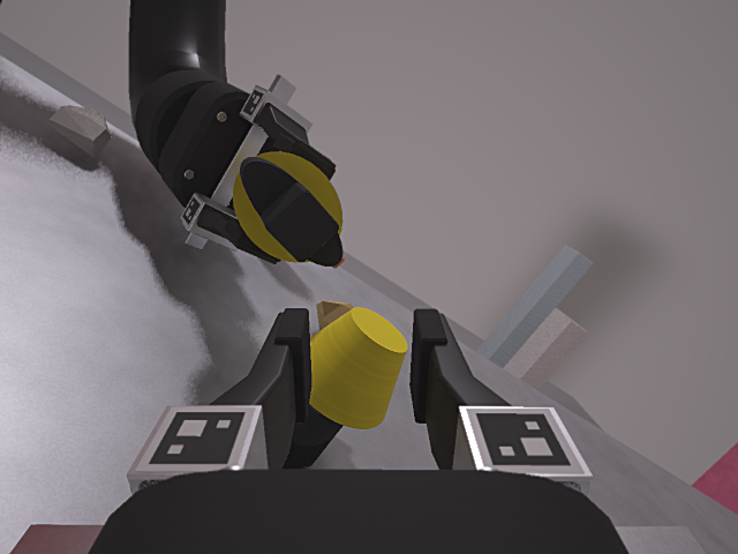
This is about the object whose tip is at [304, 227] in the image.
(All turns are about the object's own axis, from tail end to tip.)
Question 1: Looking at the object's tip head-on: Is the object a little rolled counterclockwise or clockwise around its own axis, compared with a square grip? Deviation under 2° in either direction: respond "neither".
Clockwise
